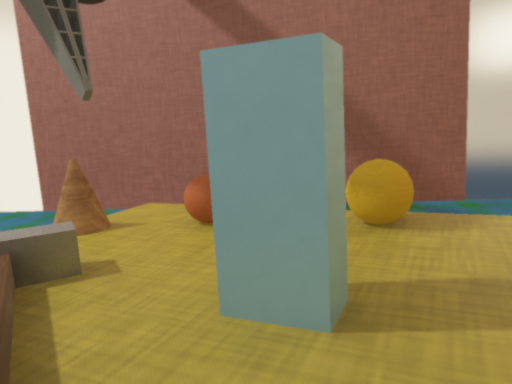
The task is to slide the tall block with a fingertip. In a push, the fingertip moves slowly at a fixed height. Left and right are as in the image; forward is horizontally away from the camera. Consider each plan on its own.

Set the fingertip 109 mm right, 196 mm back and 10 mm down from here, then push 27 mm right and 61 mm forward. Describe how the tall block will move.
It starts to tip over.

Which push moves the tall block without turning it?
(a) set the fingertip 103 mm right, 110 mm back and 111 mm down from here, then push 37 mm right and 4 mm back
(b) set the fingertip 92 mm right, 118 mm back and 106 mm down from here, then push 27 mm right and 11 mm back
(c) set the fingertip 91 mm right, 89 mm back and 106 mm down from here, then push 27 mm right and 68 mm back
(b)

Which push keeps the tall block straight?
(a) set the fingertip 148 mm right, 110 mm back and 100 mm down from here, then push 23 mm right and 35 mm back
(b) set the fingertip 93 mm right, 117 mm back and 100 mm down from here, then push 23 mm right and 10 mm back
(b)
